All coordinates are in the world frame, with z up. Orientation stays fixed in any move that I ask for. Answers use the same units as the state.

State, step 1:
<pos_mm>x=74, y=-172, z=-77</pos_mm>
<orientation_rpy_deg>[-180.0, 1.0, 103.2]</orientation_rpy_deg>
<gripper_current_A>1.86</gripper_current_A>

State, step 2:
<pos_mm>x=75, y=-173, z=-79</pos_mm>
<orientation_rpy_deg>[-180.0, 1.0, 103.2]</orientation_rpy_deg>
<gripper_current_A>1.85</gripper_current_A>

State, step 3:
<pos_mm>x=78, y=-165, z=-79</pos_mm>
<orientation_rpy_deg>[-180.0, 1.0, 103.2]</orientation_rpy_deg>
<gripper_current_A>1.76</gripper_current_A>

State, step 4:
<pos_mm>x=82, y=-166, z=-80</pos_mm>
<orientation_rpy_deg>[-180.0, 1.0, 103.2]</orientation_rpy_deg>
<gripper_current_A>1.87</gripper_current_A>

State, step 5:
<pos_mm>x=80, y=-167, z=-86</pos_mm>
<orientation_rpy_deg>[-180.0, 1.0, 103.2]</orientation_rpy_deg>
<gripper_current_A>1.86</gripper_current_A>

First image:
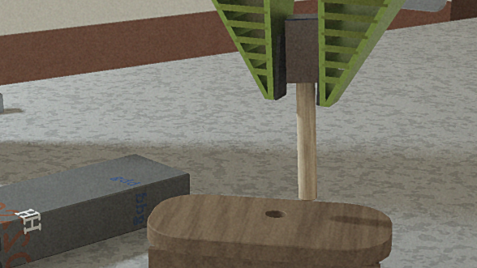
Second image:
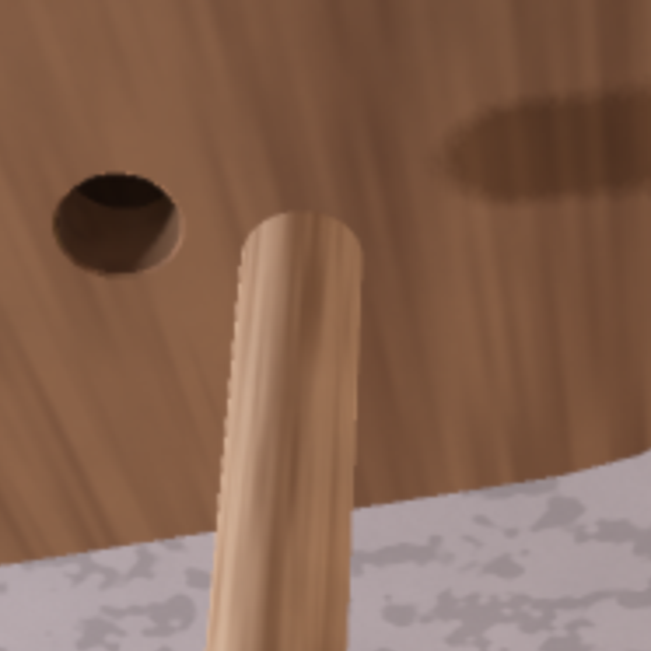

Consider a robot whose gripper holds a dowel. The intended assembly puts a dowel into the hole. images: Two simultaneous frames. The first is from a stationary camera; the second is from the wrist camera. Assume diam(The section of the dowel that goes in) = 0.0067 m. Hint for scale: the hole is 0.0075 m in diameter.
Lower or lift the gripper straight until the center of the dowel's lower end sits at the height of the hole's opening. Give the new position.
x=80, y=-167, z=-92

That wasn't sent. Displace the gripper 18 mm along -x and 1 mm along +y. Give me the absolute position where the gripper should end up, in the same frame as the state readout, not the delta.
x=62, y=-166, z=-86

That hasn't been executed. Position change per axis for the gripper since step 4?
x=-2, y=-1, z=-6
